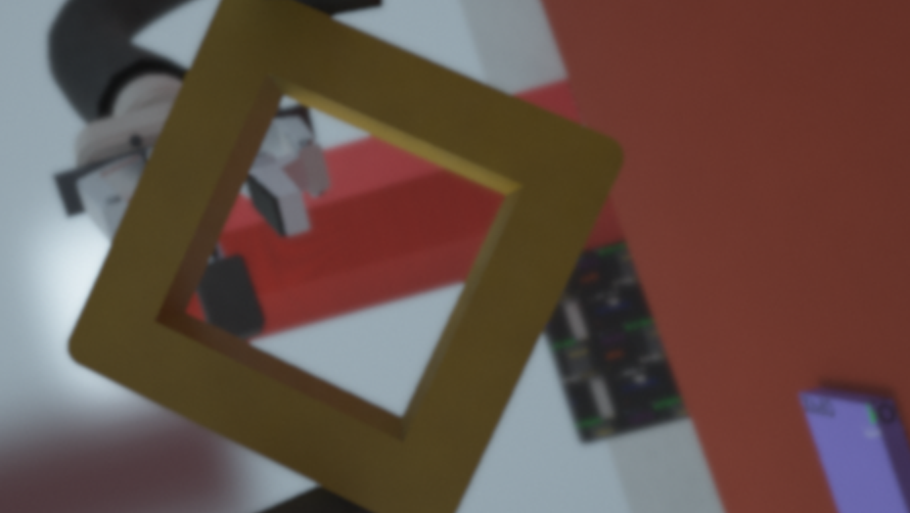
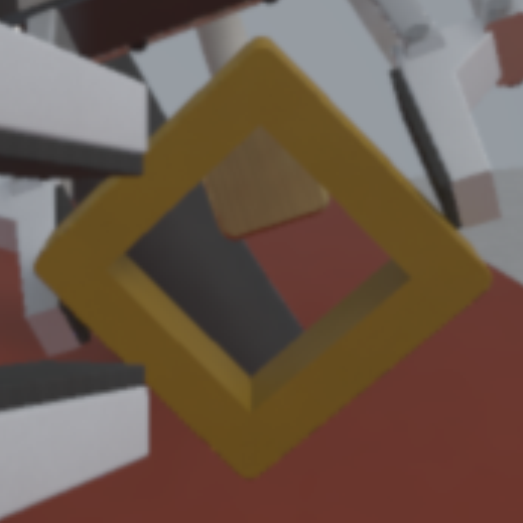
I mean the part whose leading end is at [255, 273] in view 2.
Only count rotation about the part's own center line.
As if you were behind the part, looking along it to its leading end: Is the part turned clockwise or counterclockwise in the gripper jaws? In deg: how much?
25° clockwise
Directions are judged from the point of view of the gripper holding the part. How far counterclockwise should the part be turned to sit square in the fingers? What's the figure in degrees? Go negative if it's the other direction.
+25
